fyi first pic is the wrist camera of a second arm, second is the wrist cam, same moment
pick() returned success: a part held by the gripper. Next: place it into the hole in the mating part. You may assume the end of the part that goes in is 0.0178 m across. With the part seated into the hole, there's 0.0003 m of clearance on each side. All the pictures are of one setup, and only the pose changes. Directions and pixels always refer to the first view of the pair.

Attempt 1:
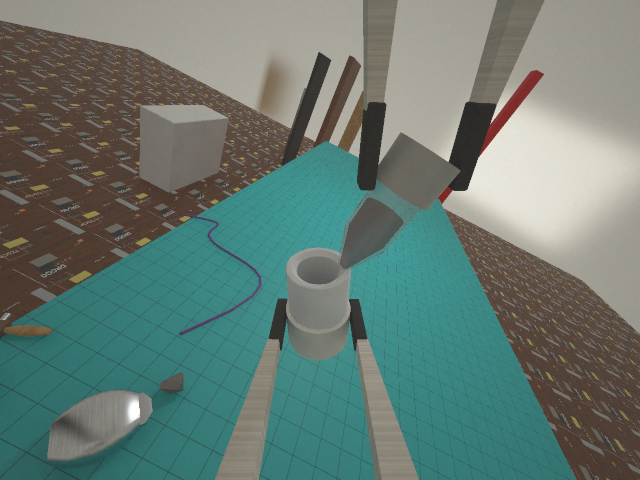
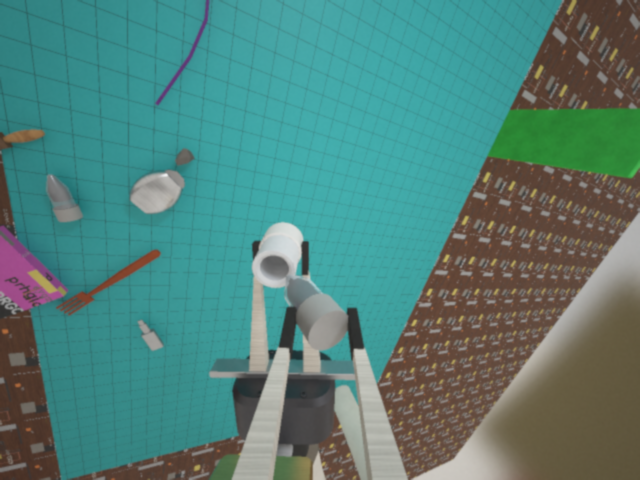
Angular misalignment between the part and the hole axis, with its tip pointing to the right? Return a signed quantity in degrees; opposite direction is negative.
-28

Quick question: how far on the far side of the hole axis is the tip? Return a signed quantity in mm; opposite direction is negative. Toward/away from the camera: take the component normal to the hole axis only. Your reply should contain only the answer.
-3.2

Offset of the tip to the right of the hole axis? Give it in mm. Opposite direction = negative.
9.8

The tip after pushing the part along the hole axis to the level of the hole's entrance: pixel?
[342, 271]

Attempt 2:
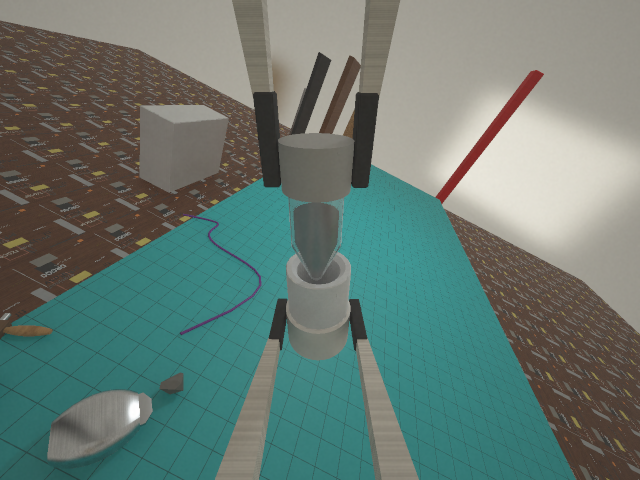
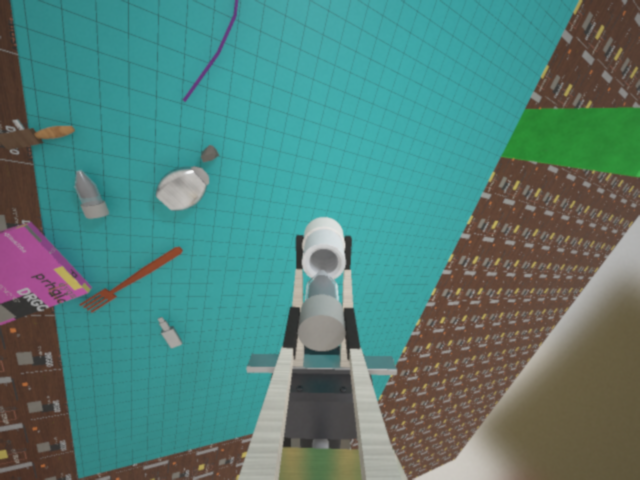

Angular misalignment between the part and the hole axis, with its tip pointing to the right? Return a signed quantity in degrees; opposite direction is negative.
0

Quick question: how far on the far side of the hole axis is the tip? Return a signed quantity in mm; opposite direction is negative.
-6.9

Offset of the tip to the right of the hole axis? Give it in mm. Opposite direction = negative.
-0.9

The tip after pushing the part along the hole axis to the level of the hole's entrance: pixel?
[316, 276]

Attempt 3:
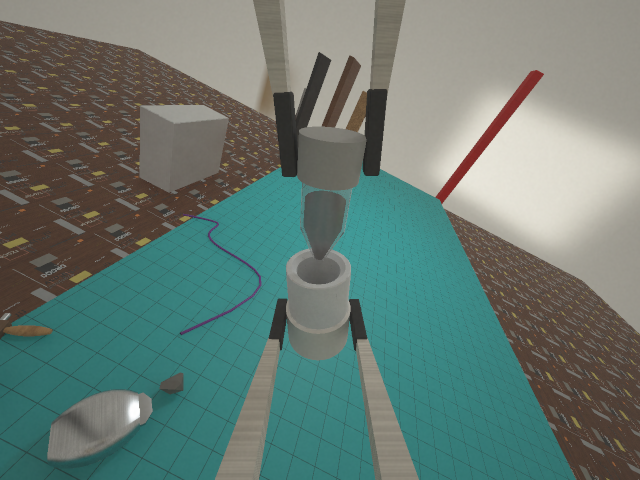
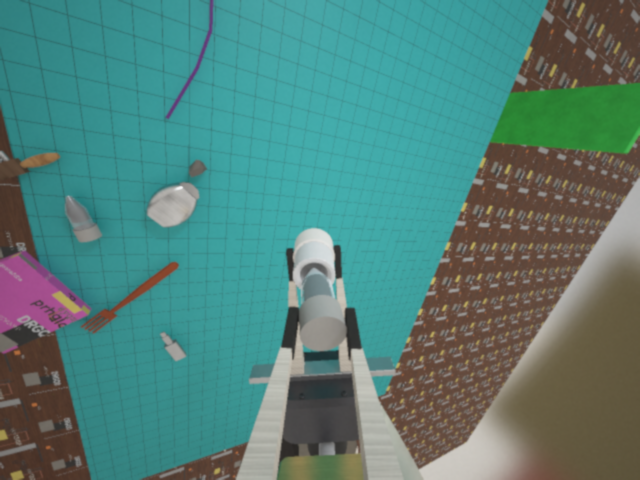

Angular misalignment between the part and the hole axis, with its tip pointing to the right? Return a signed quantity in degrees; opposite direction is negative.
-5

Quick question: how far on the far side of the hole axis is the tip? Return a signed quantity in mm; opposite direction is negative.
4.3

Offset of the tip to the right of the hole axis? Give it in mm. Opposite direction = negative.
0.1

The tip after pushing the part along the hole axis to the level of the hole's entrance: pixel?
[318, 259]

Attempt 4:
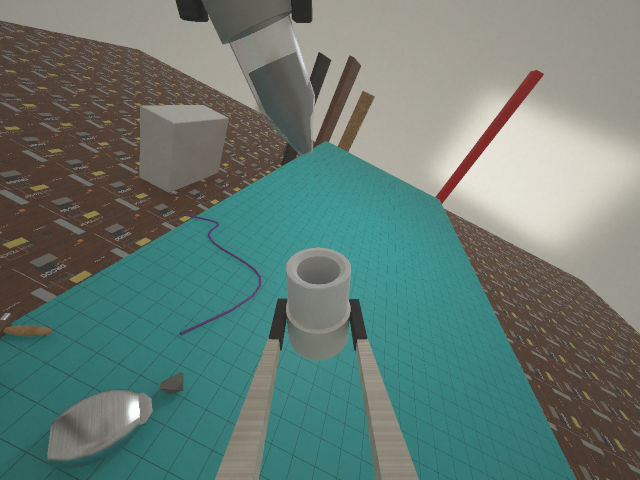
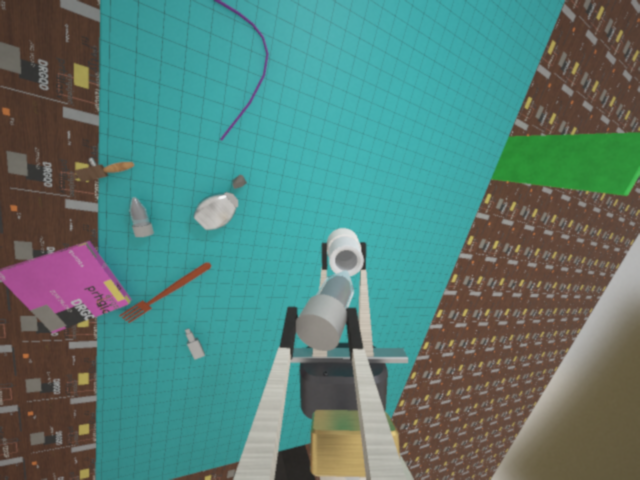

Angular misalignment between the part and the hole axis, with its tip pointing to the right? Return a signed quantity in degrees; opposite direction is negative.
20

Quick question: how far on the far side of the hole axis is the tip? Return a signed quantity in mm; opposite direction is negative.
11.0

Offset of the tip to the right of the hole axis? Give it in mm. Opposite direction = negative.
-4.1

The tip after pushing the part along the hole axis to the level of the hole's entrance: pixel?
[308, 250]

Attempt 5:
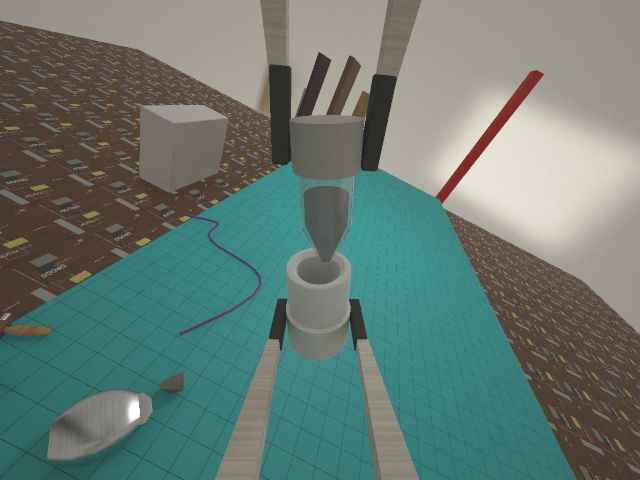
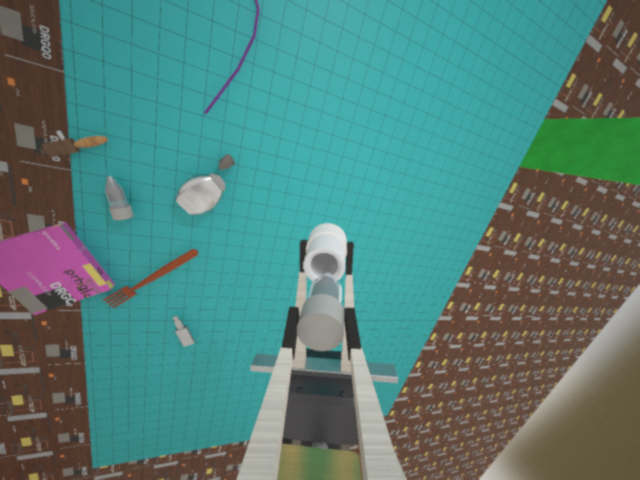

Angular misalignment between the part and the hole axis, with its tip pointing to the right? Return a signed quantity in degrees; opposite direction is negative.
1

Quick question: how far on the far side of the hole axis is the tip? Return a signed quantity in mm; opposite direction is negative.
-3.2

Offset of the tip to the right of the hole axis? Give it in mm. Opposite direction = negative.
3.0

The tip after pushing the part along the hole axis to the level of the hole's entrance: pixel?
[325, 270]
